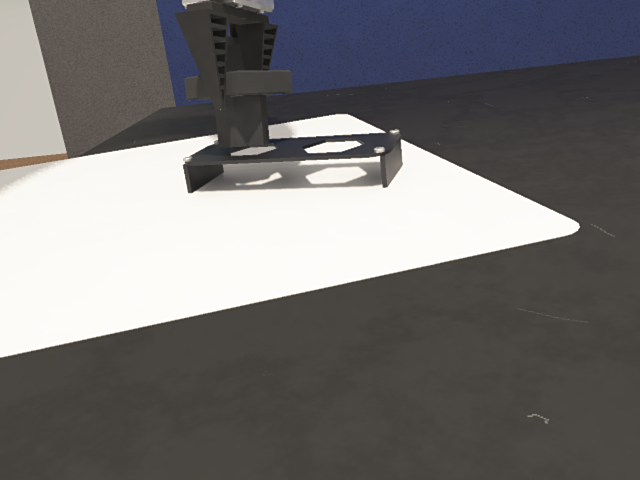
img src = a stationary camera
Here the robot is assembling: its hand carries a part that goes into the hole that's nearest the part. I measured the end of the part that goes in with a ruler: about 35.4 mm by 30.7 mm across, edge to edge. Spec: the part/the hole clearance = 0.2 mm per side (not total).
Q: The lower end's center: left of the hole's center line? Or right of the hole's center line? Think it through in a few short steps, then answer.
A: Lower end at (244, 145), hole at (253, 149)
Gap along the axis ≈ 3.0 mm
Pushed straight in, it lands at (245, 149)
Its miss has a component of 7.8 px left
Scale that way ≈ 1.5 px/mm
Offset = 7.8 / 1.5 = 5.2 mm
Answer: Left
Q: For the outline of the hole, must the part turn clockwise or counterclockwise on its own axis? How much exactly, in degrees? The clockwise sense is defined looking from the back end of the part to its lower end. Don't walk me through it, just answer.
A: 21 degrees counterclockwise
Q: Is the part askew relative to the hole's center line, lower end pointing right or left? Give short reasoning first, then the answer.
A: Lower end at (244, 145)
30 mm back along its center line: (240, 99)
If it were straight, that would be at (237, 100)
The difference has a component of 2.9 px right
At about 1.52 px/mm, that's 2.9 / 1.52 = 1.9 mm
Its back end leans asin(1.9 / 30) = 4° that way, so its lower end points left
Answer: Left
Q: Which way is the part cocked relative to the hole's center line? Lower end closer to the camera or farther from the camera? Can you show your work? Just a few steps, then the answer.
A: If it were straight, the part would be seen about 79° from end-on
It's seen about 87° from end-on
Its back end leans 87 - 79 = 8° farther from the camera, so its lower end points closer to the camera
Answer: Closer
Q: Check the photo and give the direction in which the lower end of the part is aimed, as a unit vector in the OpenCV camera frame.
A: [0.07, 0.98, 0.20]
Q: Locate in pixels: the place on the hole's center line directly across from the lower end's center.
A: (252, 144)
